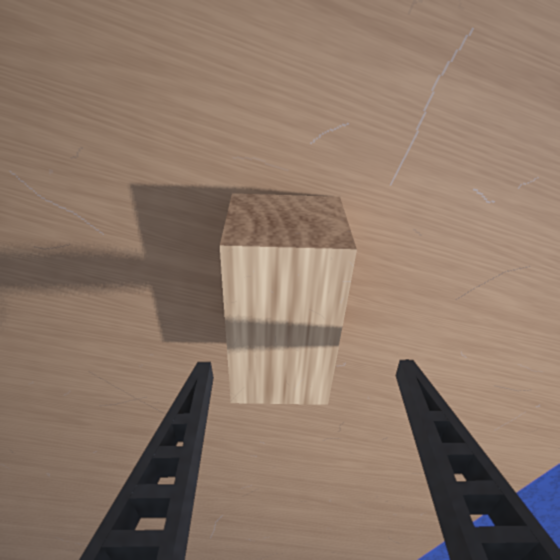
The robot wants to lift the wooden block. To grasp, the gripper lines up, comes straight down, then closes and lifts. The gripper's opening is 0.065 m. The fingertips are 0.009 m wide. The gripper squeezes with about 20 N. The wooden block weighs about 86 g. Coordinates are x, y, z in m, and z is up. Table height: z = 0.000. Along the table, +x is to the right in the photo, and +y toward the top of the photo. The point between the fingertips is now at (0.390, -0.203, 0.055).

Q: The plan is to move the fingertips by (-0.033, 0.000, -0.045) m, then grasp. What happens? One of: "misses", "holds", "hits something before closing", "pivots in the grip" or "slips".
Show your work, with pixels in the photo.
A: Open fingertips: (151, 290) and (297, 288)
Their height above the table: 0.010 m
Way in: a finger hits the wooden block at (300, 345).
Answer: hits something before closing

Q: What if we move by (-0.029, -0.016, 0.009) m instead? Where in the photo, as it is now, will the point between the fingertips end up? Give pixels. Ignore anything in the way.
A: (223, 418)

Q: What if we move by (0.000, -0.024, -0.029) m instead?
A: (298, 353)

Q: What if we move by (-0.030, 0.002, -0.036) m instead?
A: (228, 298)

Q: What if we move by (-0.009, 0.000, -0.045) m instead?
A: (278, 289)

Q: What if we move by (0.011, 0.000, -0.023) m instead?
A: (329, 324)

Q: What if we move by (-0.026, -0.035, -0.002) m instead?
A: (238, 421)

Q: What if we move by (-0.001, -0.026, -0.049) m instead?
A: (295, 325)
